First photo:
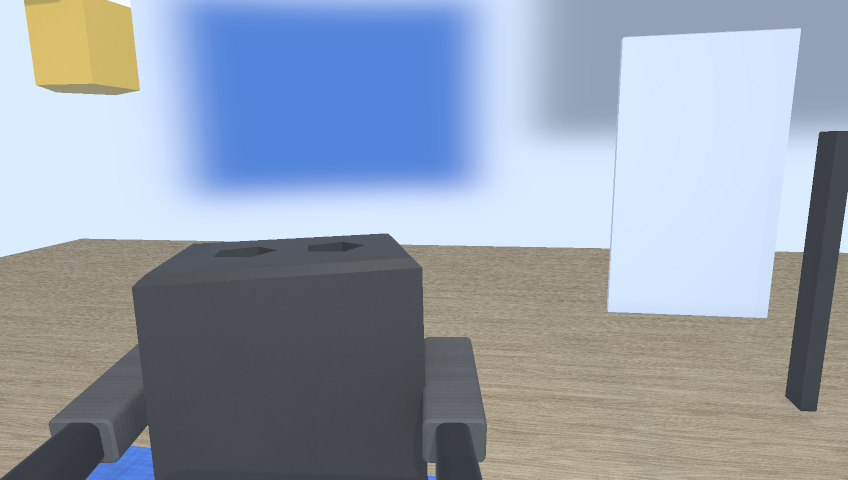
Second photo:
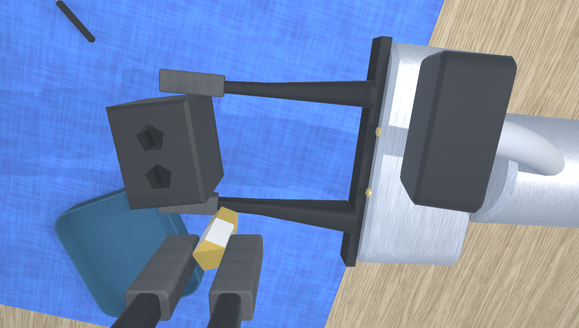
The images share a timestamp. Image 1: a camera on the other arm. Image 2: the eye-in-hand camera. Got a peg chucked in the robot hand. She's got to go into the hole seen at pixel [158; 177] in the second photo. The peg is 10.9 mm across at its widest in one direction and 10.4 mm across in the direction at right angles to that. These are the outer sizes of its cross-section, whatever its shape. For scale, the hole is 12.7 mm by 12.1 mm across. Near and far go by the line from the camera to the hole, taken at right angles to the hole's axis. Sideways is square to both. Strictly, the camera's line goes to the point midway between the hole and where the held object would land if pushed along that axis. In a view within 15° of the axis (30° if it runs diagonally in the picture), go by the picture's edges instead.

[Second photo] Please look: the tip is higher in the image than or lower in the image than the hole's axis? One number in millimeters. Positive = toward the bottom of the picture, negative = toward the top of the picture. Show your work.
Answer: Tip at [225, 219], hole at [158, 177]
Gap along the axis ≈ 27.9 mm
Pushed straight in, it lands at [237, 194]
Its miss has a component of 17.1 px toward the bottom of the picture
Scale that way ≈ 2.06 px/mm
Offset = 17.1 / 2.06 = 8.3 mm
=> 8.3
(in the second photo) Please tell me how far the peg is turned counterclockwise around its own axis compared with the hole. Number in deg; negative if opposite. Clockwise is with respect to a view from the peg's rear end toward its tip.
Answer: 7
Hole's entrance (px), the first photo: [244, 252]
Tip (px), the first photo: [89, 89]
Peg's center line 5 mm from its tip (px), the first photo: [84, 48]
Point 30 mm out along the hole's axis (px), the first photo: [231, 102]
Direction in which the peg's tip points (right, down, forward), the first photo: [0.03, 0.99, 0.16]
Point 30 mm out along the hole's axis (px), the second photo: [128, 201]
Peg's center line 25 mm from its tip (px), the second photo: [211, 253]
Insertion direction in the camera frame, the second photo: [0.01, -0.27, 0.96]
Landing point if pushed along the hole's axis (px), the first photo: [116, 301]
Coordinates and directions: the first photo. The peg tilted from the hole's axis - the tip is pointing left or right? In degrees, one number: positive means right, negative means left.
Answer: 0
